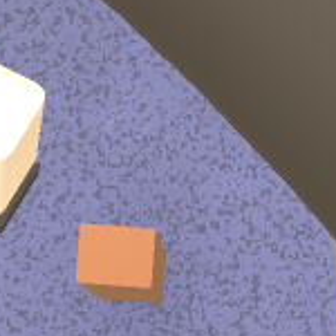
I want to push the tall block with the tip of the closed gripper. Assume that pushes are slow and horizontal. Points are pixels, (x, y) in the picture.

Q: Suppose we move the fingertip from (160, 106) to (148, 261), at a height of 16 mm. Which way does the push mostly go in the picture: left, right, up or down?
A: down

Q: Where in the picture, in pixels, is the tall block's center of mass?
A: (125, 267)

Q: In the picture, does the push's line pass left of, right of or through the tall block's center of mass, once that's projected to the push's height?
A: Right of it

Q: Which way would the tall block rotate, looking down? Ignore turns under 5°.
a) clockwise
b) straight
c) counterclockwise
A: a
